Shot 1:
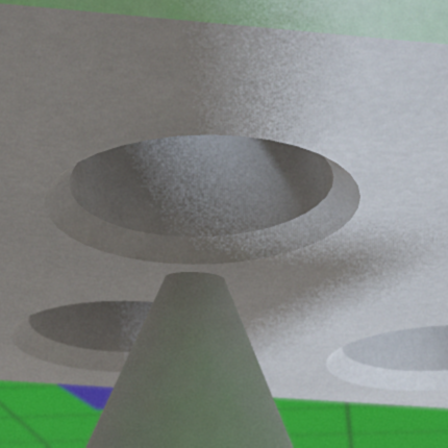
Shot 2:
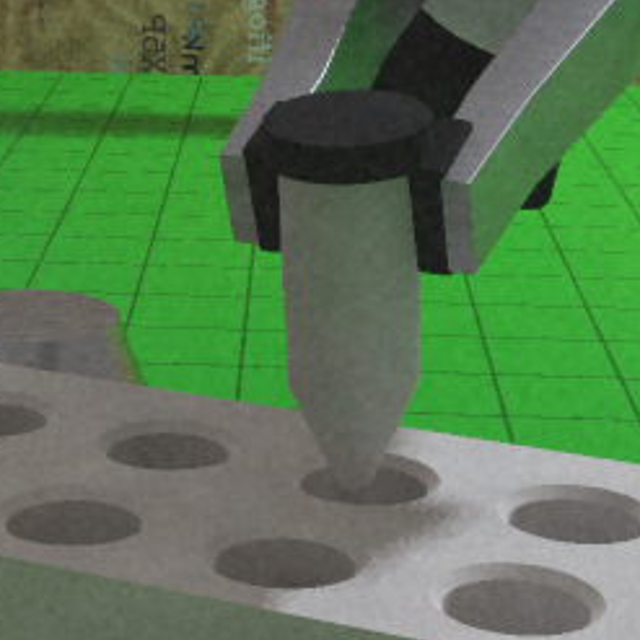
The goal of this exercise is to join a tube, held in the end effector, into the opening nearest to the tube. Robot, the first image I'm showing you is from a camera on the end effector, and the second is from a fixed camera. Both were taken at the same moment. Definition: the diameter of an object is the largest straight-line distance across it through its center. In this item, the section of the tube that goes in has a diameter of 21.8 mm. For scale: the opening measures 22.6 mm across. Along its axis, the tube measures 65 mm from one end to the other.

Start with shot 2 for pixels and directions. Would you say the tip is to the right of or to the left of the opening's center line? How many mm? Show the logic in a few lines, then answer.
Tip at x=355, y=482, opening at x=364, y=477
Gap along the axis ≈ 2.7 mm
Pushed straight in, it lands at x=354, y=497
Its miss has a component of 8.7 px to the left
Scale that way ≈ 5.8 px/mm
Offset = 8.7 / 5.8 = 1.5 mm
Final answer: 1.5 mm left

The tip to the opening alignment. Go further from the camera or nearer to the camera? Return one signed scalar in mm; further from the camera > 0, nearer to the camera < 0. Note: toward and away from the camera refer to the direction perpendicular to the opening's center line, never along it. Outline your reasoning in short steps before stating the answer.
Shot 2: tip at x=355, y=482, opening at x=364, y=477
Shot 1: tip at x=194, y=278, opening at x=200, y=207
Let g be the gap along the axis, d the offset away from shot 2's camera, and s the offset to the right in shot 2
s ≈ -1.5 mm
In shot 2 it looks -1.0 mm out along the axis: 0.93 g + 0.36 d = -1.0
In shot 1 it looks 6.5 mm out along the axis: 0.91 g - 0.41 d - 0.03 s = 6.5
Solving: g = 2.7 mm, d = -9.8 mm
Final answer: 9.8

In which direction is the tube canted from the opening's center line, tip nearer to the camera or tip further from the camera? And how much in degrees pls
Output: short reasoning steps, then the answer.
If it were straight, the tube would be seen about 69° from end-on
It's seen about 60° from end-on
Its back end leans 69 - 60 = 9° nearer to the camera, so its tip points further from the camera
Final answer: 9 degrees further

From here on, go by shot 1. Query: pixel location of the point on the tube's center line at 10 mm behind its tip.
x=192, y=388

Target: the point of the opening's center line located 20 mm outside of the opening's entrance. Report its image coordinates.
x=207, y=443

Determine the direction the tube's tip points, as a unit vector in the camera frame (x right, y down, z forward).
[0.06, -0.95, 0.32]

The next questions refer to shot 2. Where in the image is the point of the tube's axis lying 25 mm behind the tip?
x=352, y=349

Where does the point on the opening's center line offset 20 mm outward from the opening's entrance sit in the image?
x=369, y=368

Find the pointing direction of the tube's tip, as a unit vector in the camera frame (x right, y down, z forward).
[0.06, 0.86, 0.50]

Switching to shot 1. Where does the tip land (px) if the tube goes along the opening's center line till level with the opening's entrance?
x=193, y=251

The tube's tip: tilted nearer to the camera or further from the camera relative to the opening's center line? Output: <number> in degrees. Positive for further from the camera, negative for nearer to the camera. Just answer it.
-9

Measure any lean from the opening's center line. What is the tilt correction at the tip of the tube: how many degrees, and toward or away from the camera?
9° away from the camera
